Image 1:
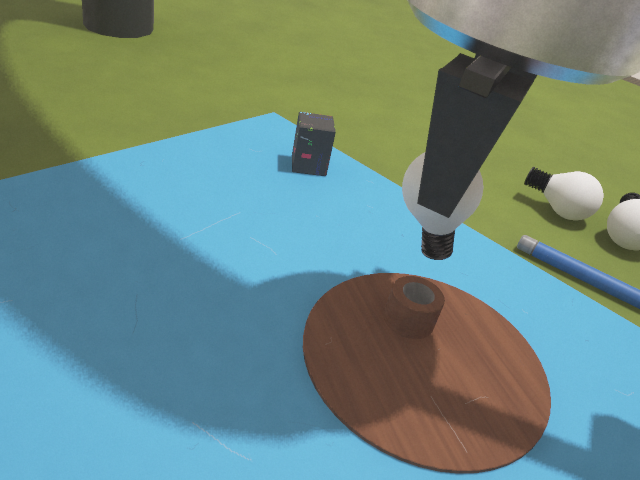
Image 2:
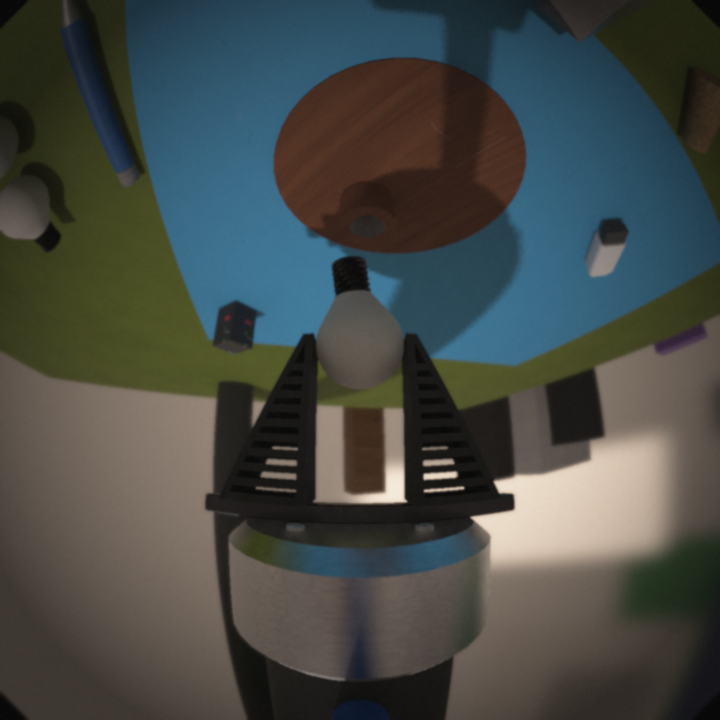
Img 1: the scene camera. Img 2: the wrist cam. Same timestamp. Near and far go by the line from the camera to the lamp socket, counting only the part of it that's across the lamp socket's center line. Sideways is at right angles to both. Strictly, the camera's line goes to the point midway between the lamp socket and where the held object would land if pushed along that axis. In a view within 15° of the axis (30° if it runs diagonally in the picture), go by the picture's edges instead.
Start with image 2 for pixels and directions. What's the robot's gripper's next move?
Swing the held light bulb's tail end 7 deg left and 12 deg towards the camera, pivoting on its leading end. Shift the held light bulb 8 mm right. Then guide it straight in.
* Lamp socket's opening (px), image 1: [418, 293]
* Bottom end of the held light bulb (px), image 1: [436, 251]
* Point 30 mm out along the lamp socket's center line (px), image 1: [438, 239]
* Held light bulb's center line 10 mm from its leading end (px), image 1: [438, 232]
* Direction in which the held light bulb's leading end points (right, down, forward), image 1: [0.07, 0.80, 0.59]
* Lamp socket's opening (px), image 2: [367, 227]
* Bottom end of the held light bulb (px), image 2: [348, 263]
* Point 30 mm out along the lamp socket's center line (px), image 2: [369, 286]
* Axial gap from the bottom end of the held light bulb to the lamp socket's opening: 19 mm
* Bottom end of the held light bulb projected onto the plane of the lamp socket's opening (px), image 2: [348, 227]
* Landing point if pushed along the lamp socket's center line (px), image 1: [424, 284]

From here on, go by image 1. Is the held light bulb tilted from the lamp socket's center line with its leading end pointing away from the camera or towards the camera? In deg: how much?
6 deg away

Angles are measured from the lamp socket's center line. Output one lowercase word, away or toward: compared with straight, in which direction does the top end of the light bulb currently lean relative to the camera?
toward
